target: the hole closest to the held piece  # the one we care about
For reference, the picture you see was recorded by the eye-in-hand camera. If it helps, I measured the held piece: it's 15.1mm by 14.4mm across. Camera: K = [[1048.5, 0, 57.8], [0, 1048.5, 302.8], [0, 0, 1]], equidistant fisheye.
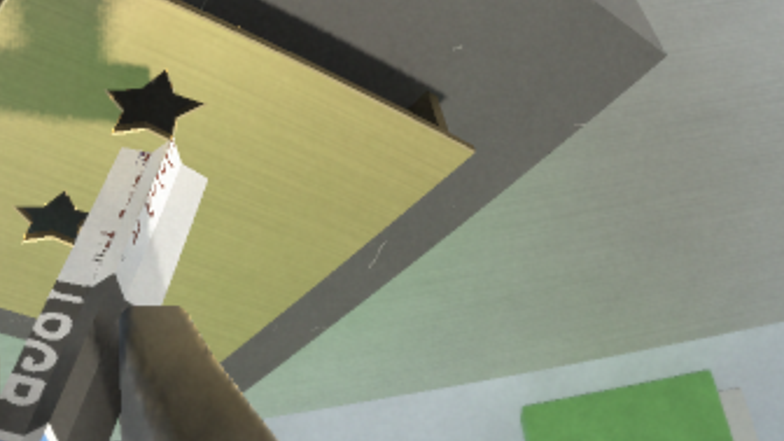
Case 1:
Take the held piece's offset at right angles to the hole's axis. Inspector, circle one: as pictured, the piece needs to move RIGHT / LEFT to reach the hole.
Left
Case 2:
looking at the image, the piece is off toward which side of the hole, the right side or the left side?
the right side
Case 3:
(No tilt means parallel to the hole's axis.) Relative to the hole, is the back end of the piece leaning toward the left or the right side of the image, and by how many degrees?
Toward the left side, 17.1 degrees
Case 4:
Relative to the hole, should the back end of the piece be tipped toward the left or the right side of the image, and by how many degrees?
Toward the right side, 17.1 degrees
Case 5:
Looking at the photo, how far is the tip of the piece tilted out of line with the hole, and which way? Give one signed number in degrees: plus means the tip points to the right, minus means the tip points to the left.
17.1°
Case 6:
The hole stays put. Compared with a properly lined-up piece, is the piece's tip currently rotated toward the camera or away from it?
The tip is rotated 12.9° away from the camera.
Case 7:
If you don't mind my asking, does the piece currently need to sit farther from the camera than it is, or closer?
farther
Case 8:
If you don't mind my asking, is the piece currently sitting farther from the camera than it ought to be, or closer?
closer
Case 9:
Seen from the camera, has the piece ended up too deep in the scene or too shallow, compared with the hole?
Too shallow
